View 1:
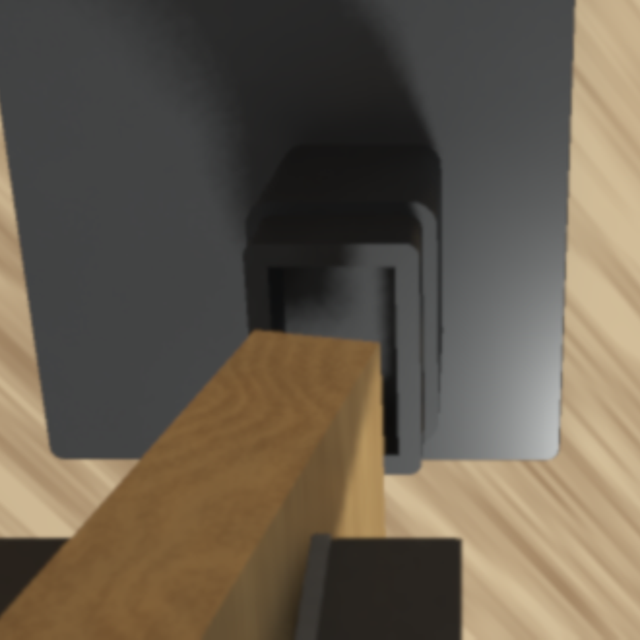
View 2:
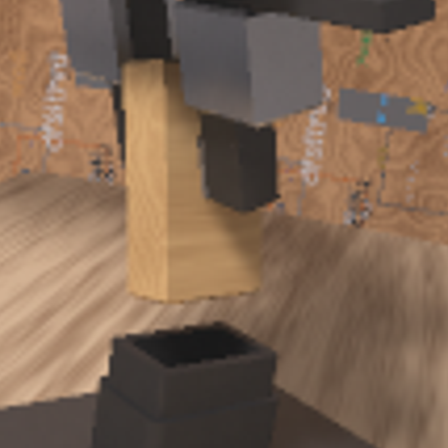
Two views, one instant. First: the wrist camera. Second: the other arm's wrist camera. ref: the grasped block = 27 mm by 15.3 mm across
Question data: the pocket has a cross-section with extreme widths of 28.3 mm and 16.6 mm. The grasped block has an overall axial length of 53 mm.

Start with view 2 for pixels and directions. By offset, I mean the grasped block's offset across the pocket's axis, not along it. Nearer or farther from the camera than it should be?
nearer

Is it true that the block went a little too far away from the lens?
No

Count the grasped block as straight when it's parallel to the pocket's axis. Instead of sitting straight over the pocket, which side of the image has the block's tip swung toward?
Right

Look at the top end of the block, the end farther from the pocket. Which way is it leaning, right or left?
Left

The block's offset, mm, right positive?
-2 mm

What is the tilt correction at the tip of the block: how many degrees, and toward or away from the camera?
8.5° away from the camera

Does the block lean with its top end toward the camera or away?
away

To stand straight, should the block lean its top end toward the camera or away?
toward
